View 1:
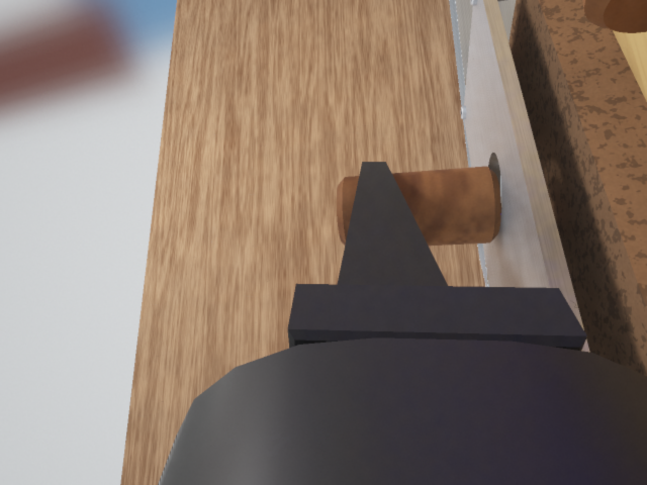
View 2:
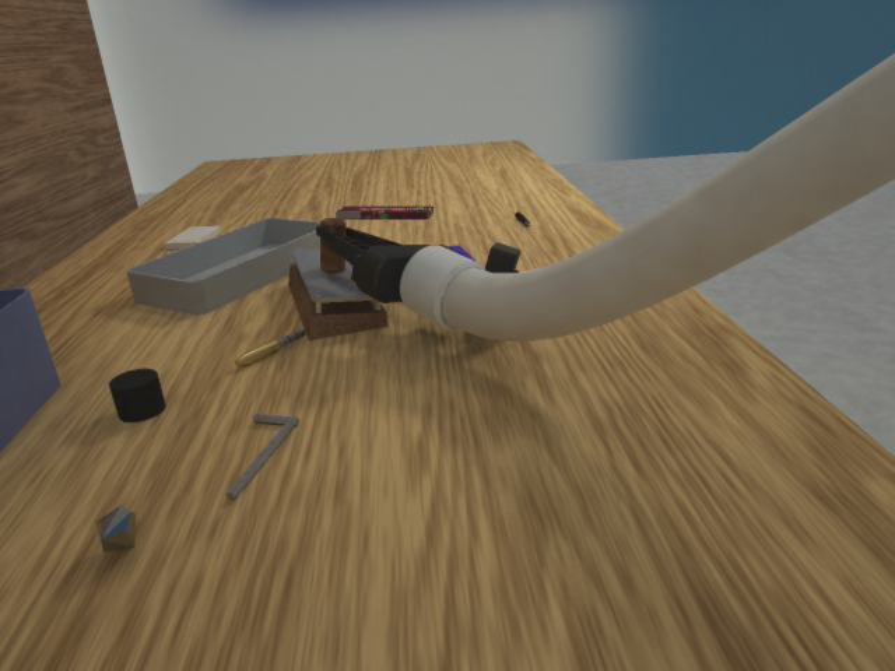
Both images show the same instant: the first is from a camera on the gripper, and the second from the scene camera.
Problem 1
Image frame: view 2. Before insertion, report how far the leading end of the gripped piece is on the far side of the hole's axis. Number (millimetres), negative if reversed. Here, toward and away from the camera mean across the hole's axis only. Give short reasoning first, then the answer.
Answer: View 2: tip at x=332, y=269, hole at x=333, y=268
View 1: tip at x=494, y=204, hole at x=494, y=191
Let g be the gap along the axis, d the offset away from view 2's camera, and s the offset to the right in view 2
s ≈ -0.6 mm
In view 2 it looks -0.9 mm out along the axis: 0.96 g + 0.29 d = -0.9
In view 1 it looks 3.7 mm across the axis (down is positive): -0.88 d - 0.48 s = 3.7
Solving: g = 0.2 mm, d = -3.9 mm
Final answer: -3.9

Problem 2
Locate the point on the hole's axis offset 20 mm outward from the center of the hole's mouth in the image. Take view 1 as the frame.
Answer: x=425, y=196

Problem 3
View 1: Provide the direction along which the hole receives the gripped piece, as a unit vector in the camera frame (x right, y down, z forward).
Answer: [0.98, -0.05, -0.19]

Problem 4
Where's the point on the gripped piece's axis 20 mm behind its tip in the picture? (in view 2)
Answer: x=333, y=248

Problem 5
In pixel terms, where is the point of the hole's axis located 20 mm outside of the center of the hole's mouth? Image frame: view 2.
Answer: x=333, y=247

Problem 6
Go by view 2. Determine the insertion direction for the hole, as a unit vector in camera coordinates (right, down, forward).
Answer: [-0.07, 0.92, 0.38]

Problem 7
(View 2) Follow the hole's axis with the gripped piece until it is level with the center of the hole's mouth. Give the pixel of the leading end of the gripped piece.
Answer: x=332, y=269

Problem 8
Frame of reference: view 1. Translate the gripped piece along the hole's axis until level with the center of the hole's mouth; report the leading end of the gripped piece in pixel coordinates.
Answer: x=495, y=204

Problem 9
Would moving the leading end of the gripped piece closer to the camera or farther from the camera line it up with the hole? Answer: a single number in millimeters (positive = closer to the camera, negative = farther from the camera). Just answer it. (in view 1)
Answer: -1.3
